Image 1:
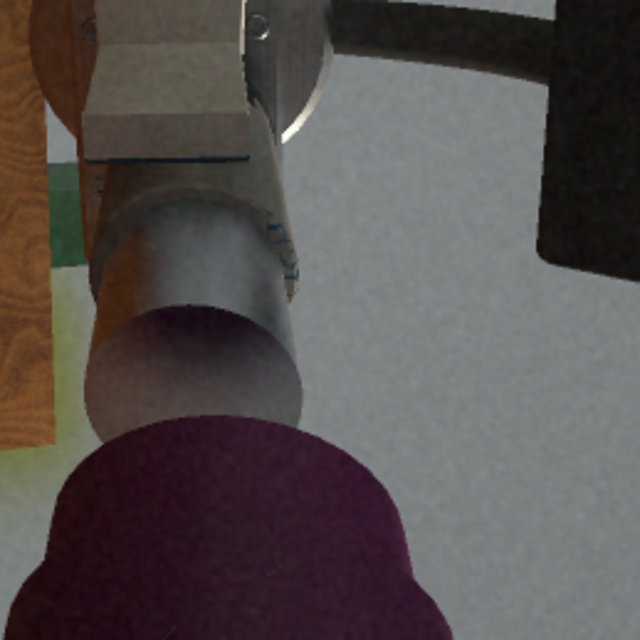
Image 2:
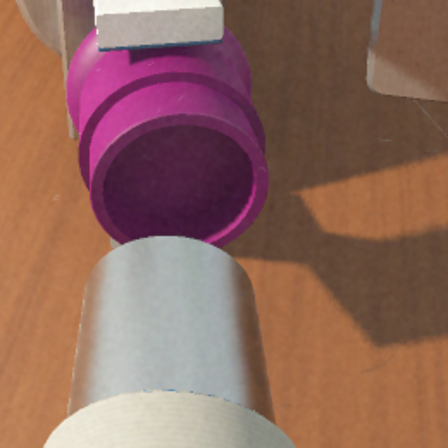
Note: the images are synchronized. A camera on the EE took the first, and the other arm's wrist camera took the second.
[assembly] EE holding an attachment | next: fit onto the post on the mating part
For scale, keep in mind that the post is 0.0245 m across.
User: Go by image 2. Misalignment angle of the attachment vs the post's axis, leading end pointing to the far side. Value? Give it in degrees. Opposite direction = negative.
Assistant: -1
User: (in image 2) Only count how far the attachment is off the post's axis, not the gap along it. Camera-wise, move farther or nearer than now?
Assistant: Farther
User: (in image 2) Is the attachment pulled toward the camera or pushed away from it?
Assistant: pulled
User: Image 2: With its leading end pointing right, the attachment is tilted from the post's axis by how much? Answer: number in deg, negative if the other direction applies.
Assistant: 6
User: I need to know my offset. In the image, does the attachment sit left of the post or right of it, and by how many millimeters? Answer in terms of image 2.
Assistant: Right of it, 2 mm
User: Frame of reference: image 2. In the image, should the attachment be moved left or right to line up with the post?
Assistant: Left
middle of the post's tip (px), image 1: (192, 398)
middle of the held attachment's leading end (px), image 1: (225, 541)
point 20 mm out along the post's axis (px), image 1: (191, 555)
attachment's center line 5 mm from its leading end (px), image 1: (225, 597)
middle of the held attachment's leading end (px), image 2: (179, 190)
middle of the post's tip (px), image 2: (168, 300)
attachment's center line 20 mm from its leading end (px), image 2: (166, 127)
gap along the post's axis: 20 mm
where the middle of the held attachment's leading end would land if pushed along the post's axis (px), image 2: (183, 285)
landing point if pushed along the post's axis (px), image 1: (219, 382)
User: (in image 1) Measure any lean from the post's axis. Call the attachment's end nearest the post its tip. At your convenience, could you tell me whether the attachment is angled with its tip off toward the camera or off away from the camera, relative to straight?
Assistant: Toward
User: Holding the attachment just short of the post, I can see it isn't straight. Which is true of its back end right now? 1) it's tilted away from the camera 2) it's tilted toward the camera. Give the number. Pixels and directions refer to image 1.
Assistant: 1
